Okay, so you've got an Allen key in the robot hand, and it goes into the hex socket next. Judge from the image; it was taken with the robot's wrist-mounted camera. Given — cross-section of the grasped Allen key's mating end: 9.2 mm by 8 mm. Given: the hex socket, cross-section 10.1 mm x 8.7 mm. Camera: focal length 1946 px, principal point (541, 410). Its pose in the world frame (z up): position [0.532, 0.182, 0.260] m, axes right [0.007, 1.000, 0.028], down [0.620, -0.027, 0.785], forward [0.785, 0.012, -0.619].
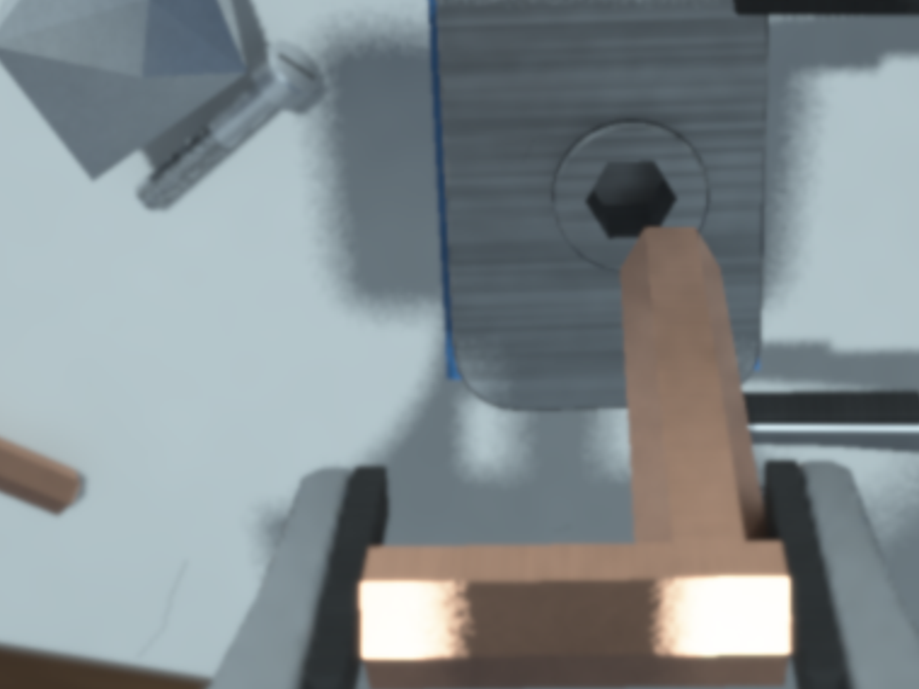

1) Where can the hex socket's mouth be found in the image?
(631, 200)
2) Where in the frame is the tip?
(669, 266)
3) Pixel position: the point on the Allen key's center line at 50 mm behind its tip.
(699, 522)
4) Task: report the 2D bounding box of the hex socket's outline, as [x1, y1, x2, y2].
[587, 161, 674, 238]
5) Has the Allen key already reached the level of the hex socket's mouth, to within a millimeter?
no
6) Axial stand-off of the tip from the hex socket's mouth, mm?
31.4 mm
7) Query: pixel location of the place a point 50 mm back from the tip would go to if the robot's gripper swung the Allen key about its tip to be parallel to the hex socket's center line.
(726, 522)
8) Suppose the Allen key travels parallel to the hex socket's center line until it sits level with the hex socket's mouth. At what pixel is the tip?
(646, 161)
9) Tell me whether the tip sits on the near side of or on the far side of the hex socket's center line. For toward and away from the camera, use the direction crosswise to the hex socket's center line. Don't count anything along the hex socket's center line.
near side
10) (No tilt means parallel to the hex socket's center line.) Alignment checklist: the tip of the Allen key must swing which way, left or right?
left
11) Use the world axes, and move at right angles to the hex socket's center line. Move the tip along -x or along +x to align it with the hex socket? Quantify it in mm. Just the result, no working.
+x, 3.8 mm
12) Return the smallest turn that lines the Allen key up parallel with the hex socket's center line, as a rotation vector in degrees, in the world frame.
[-2, 0, -1]
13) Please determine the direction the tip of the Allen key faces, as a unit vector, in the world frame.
[0.45, 0.04, -0.89]
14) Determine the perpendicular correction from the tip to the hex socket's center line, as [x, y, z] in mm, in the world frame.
[3.8, -1.7, 1.9]
